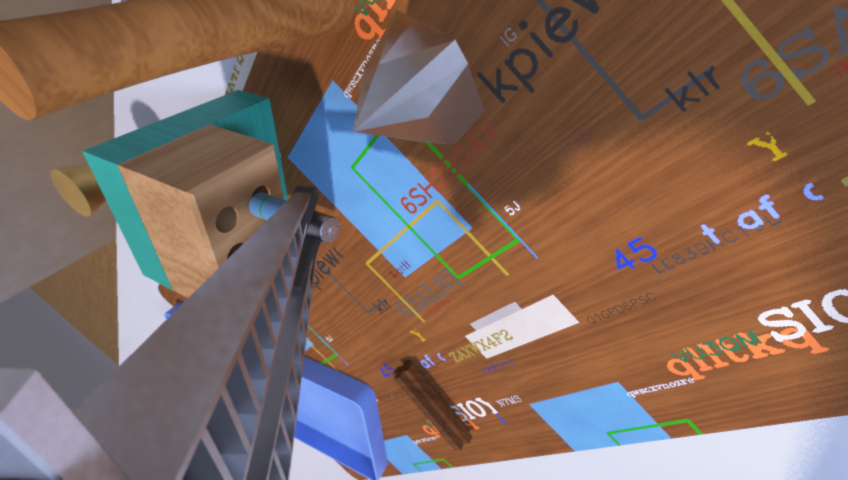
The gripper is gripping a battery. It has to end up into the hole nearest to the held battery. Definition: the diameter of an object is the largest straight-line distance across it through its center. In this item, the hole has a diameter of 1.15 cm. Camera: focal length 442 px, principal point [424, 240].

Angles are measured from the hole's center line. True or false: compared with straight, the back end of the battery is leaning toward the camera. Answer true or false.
true
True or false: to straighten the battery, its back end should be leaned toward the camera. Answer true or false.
false
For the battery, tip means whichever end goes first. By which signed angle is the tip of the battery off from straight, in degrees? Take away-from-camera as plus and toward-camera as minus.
+11°
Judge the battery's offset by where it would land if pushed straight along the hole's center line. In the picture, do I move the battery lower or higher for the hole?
Move it higher in the picture.
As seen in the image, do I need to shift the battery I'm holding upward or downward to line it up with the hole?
upward
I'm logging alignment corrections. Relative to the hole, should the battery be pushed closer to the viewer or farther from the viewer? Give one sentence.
It should be pushed farther from the viewer.
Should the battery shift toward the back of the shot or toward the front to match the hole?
Toward the back
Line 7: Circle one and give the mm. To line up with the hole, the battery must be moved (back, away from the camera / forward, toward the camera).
Back, away from the camera, 3 mm
